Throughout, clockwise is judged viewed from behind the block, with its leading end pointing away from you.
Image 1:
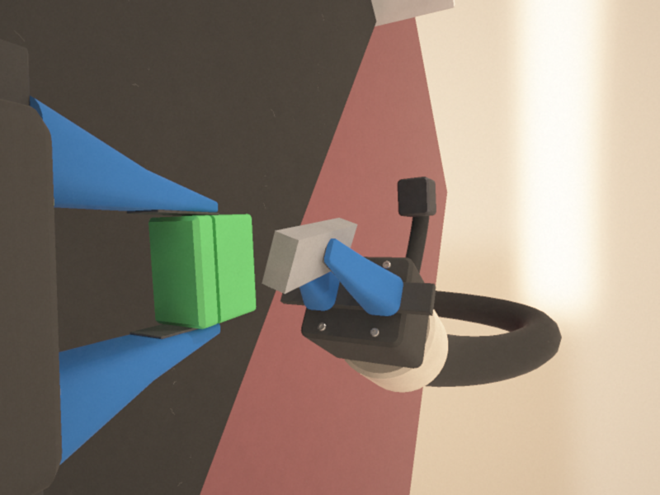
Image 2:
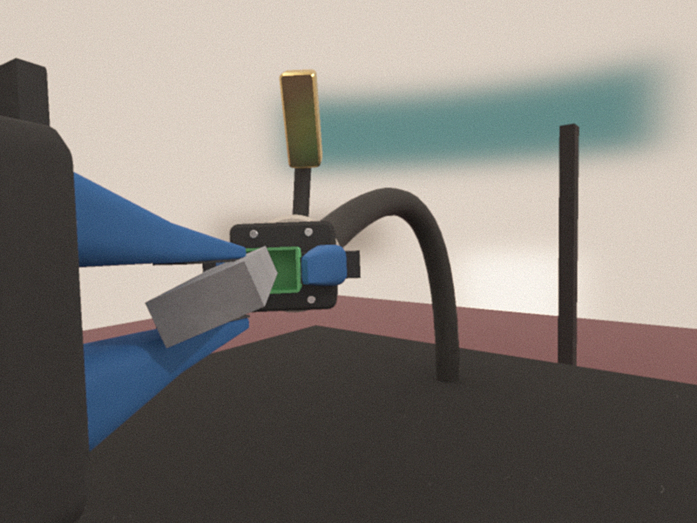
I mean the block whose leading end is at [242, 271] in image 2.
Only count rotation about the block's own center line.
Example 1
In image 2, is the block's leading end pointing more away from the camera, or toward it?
away

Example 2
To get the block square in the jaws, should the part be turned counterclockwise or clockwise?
clockwise

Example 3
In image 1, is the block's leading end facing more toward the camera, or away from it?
toward

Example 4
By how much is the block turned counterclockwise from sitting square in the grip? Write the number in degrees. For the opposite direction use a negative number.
21
